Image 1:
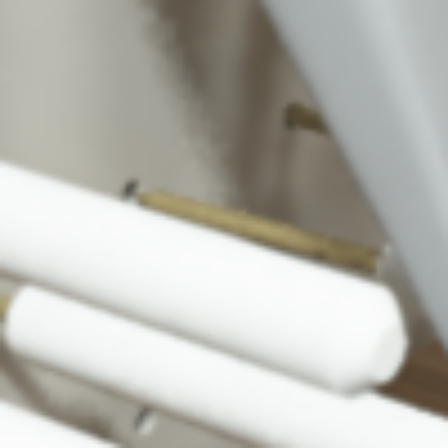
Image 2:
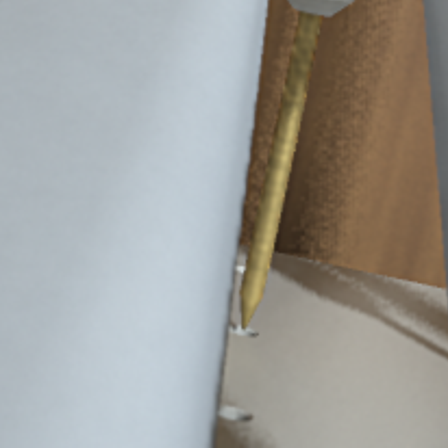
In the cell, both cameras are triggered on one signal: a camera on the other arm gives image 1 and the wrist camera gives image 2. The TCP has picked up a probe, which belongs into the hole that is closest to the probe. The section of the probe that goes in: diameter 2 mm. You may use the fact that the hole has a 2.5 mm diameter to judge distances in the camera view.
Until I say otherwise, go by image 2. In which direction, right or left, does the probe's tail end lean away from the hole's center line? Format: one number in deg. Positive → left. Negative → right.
0
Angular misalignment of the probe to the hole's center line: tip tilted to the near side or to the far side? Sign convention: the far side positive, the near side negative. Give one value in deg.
+2
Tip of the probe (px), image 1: (133, 195)
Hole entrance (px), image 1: (132, 194)
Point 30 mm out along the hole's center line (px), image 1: (410, 284)
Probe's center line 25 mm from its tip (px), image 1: (362, 257)
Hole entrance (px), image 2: (242, 330)
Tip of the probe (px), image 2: (243, 329)
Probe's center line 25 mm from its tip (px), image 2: (305, 41)
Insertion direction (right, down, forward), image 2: [-0.21, 0.98, -0.06]
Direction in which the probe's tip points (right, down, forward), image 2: [-0.21, 0.98, -0.02]
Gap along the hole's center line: 0.2 mm
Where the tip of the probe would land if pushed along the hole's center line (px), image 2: (243, 331)
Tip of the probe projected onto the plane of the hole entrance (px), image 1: (132, 194)
